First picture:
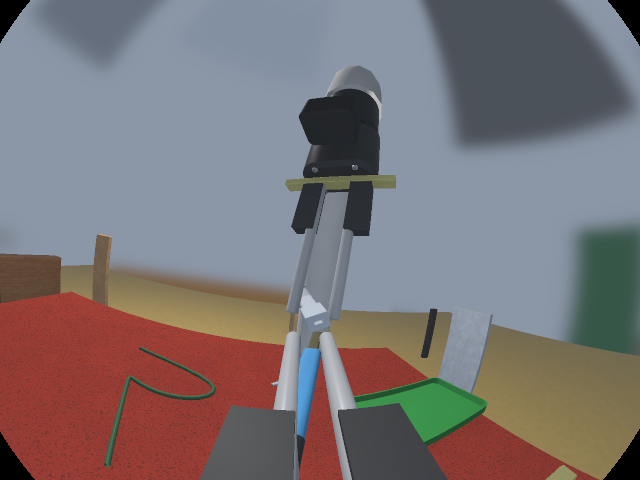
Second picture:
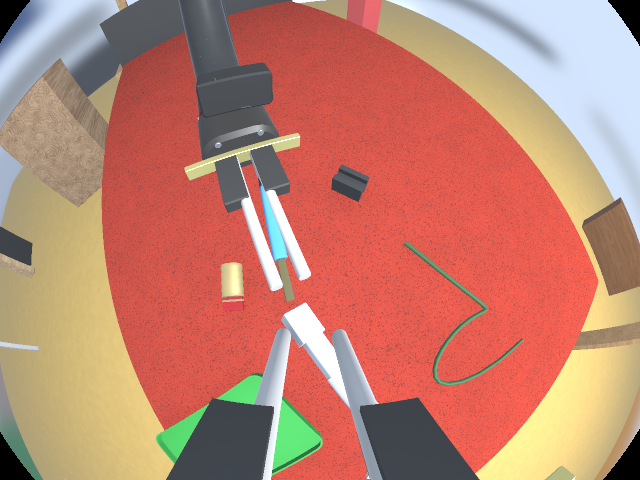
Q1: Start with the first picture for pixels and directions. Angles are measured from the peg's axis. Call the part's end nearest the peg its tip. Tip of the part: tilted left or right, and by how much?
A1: Right by 20°
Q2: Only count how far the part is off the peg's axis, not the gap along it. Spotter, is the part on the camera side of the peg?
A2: Yes
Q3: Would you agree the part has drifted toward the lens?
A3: Yes
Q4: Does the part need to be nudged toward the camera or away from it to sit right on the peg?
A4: Away from it
